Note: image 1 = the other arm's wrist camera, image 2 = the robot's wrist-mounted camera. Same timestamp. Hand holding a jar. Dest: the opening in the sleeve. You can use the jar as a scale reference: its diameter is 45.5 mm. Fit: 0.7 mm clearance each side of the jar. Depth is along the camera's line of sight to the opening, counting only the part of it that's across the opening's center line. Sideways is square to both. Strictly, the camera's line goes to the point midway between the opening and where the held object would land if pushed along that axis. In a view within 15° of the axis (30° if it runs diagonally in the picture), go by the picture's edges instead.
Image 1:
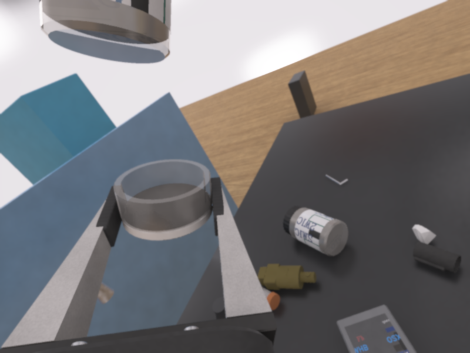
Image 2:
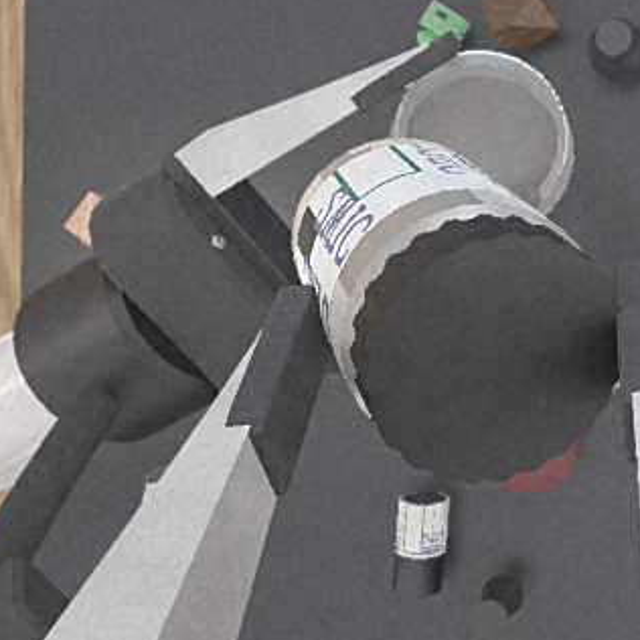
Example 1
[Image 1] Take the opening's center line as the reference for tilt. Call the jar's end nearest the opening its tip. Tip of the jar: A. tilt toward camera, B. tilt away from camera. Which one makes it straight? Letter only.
B

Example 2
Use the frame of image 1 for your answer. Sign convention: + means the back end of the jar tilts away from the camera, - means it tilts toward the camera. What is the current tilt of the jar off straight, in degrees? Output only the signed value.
+15

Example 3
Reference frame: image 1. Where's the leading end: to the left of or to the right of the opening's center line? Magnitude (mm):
Left, 12.9 mm

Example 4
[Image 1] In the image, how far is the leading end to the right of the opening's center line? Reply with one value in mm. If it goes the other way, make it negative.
-12.9

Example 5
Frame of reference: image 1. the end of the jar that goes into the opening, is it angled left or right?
left

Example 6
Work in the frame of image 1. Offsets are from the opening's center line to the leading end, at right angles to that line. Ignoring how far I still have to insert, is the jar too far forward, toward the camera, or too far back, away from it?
It's too far forward.

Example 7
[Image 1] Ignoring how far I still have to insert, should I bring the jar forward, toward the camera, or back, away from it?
I should bring it back.
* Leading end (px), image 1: (111, 49)
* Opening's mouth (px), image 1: (163, 177)
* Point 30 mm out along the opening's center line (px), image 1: (155, 127)
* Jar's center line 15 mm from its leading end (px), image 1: (111, 8)
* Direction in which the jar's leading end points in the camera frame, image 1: [-0.07, 0.98, 0.17]
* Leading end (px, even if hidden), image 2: (399, 235)
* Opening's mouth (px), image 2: (483, 153)
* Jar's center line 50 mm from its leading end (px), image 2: (462, 310)
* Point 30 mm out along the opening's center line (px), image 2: (483, 183)
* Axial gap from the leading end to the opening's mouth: 66.9 mm
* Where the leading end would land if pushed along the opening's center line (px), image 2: (419, 156)
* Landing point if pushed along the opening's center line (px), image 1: (141, 193)
